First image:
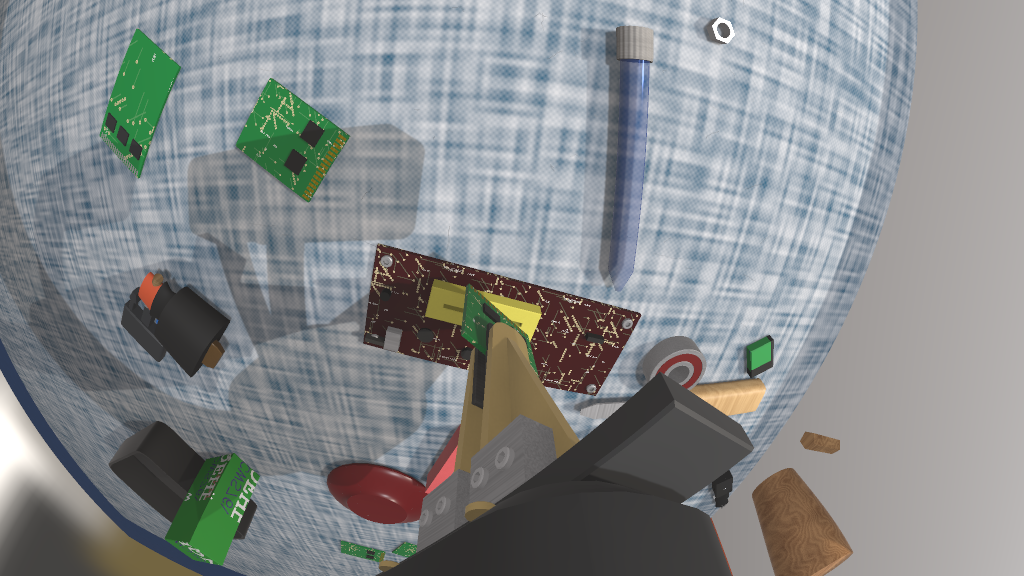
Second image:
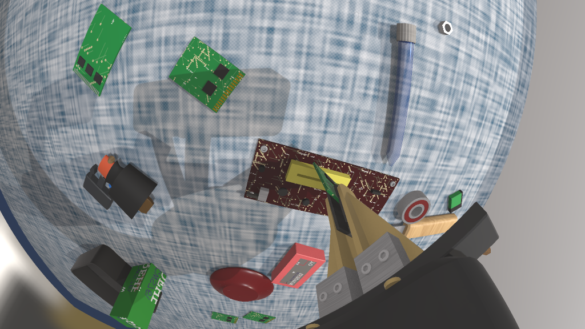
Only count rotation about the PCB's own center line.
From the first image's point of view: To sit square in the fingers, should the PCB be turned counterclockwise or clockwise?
Counterclockwise
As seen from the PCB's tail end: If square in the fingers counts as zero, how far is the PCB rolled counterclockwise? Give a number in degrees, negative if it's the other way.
-9
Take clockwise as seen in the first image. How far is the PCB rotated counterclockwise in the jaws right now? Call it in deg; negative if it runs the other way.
-9
